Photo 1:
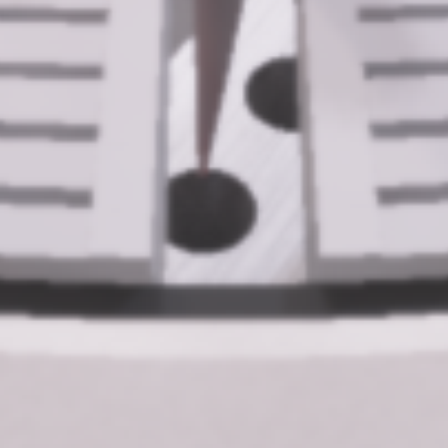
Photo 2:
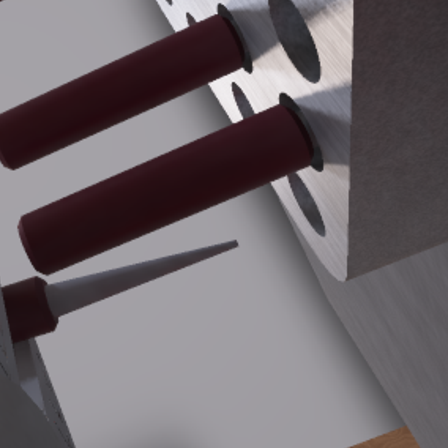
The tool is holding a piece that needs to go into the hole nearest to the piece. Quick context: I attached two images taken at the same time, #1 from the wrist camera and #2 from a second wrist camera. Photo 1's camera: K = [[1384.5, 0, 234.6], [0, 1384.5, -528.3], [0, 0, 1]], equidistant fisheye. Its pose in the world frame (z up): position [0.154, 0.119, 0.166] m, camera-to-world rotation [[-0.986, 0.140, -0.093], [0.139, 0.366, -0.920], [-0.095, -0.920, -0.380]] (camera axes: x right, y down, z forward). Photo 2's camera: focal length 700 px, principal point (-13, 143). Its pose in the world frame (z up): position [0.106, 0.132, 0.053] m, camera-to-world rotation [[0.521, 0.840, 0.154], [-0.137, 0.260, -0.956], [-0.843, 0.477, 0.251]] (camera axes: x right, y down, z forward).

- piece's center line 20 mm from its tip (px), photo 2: (112, 282)
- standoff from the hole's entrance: 12.2 mm
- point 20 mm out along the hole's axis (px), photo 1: (203, 101)
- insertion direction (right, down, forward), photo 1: [-0.02, 0.90, 0.44]
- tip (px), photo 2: (237, 243)
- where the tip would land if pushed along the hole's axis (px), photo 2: (314, 211)
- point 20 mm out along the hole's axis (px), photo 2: (183, 251)
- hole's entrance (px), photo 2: (305, 201)
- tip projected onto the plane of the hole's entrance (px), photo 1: (202, 234)
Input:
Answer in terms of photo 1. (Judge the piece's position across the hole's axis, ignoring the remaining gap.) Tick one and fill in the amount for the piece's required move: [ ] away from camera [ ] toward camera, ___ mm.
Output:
Away from camera, 3.3 mm
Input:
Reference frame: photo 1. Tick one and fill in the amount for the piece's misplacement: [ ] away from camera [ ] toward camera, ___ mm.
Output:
Toward camera, 3.3 mm
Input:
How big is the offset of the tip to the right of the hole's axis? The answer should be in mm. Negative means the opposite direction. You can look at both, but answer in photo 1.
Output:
-0.1
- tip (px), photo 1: (202, 172)
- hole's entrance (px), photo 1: (203, 210)
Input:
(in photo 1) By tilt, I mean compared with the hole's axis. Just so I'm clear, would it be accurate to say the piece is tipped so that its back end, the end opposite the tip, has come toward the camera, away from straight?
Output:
No
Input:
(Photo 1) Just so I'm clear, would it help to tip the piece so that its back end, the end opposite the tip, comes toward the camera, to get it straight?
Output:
Yes
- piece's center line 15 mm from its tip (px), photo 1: (211, 74)
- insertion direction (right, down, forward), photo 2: [0.90, -0.41, -0.15]
